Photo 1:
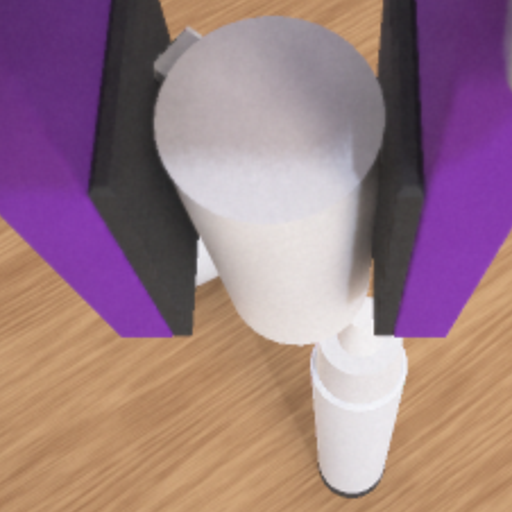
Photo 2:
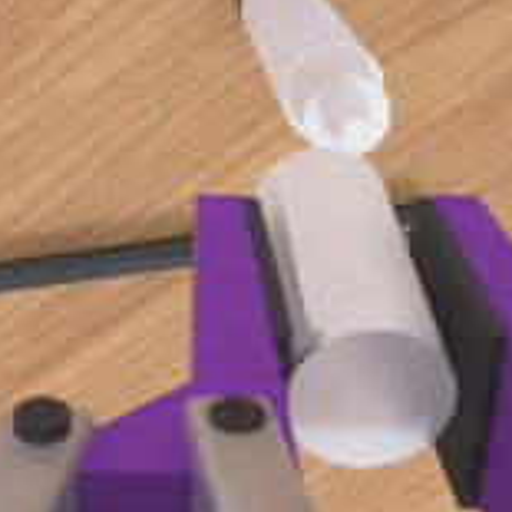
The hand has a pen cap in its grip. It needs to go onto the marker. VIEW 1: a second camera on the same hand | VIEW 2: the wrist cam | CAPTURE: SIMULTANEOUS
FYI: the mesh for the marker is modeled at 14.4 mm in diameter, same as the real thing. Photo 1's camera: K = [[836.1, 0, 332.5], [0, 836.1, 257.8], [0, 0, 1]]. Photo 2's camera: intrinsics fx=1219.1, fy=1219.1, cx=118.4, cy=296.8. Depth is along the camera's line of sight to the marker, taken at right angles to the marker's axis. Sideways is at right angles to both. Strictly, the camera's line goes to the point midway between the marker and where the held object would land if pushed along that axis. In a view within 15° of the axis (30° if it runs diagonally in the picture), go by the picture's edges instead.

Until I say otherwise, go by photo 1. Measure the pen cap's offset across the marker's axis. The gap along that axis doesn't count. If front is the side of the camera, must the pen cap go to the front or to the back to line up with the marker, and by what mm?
To the back, 3.5 mm.

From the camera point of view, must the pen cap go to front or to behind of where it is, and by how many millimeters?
To behind, 3.5 mm

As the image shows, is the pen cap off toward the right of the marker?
No

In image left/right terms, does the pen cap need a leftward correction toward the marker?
No

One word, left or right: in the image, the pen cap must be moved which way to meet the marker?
right

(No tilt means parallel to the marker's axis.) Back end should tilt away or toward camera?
away

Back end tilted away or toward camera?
toward
